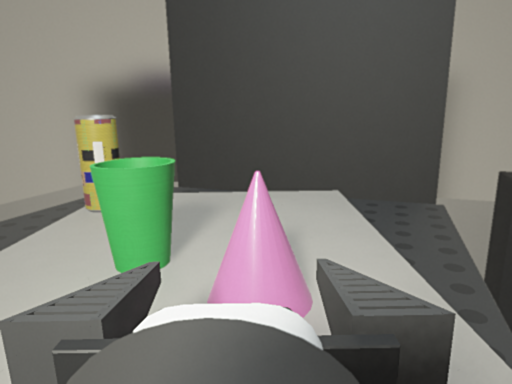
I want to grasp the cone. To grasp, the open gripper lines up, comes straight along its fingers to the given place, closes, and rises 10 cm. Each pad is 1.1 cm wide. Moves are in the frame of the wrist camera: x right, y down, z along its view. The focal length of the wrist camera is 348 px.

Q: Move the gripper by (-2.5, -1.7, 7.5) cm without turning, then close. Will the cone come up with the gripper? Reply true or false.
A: false

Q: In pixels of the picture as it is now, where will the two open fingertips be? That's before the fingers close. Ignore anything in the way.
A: (154, 222) and (262, 220)

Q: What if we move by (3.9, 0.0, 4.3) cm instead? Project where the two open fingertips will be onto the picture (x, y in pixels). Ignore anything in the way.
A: (244, 255) and (368, 253)

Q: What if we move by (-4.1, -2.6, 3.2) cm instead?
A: (104, 213) and (235, 211)

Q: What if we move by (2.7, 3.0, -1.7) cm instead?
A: (211, 349) and (384, 346)

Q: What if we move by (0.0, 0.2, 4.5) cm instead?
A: (180, 258) and (302, 256)

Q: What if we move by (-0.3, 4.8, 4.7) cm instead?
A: (177, 332) and (298, 330)

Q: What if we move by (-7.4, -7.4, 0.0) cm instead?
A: (6, 119) and (161, 116)

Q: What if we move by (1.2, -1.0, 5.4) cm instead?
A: (202, 236) and (320, 234)
